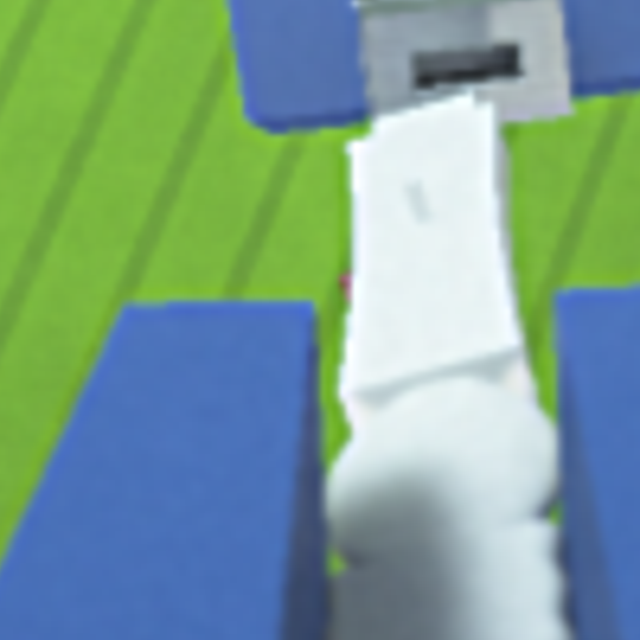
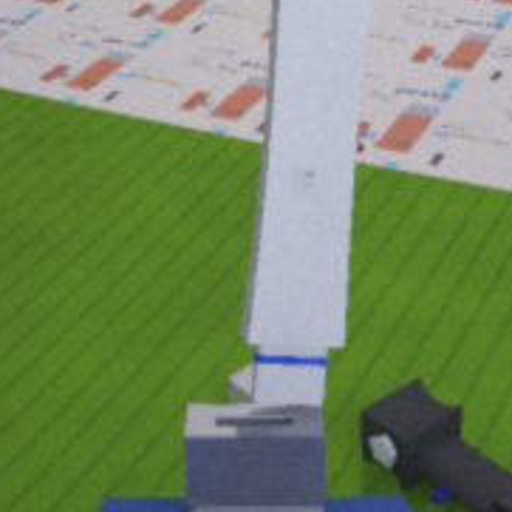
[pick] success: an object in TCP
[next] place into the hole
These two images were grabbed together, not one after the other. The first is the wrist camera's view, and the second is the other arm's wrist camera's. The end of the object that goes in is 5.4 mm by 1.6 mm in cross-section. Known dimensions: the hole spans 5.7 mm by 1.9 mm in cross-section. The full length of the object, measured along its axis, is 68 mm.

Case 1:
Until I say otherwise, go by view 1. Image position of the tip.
(428, 119)

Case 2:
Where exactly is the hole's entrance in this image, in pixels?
(469, 67)

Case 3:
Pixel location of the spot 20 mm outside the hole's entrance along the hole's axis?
(514, 132)

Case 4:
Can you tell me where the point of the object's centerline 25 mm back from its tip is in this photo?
(435, 306)

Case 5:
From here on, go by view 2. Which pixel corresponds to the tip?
(286, 402)

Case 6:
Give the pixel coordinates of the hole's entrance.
(254, 420)

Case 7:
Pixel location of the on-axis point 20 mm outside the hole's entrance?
(253, 164)

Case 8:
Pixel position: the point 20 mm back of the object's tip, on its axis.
(308, 148)

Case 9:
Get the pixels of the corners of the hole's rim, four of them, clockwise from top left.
(217, 415), (291, 415), (292, 424), (216, 425)

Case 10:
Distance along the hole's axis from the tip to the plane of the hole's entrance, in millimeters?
0.5 mm

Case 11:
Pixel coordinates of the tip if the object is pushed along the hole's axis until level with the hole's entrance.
(286, 408)

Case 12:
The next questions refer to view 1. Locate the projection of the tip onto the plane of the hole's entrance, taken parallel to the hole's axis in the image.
(427, 117)

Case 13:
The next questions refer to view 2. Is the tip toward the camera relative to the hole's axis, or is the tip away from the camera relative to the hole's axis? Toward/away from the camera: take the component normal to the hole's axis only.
Away

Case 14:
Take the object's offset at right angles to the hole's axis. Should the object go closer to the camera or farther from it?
Closer

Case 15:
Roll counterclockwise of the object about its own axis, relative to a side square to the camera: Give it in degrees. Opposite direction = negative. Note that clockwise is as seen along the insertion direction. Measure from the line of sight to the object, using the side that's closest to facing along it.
14

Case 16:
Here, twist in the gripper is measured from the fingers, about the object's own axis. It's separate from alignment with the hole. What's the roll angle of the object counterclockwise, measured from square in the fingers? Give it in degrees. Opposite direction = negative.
15

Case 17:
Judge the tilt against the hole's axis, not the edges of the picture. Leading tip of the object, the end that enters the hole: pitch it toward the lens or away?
Away

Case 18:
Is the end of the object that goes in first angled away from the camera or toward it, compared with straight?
toward

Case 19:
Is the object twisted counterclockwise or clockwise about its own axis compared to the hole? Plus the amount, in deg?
11° counterclockwise

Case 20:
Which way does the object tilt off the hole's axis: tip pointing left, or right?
Left

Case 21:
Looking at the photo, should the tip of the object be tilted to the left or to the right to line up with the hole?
To the right.

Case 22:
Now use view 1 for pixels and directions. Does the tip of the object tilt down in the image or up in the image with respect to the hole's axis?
Up

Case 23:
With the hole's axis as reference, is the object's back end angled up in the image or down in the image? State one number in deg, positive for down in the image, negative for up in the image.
10
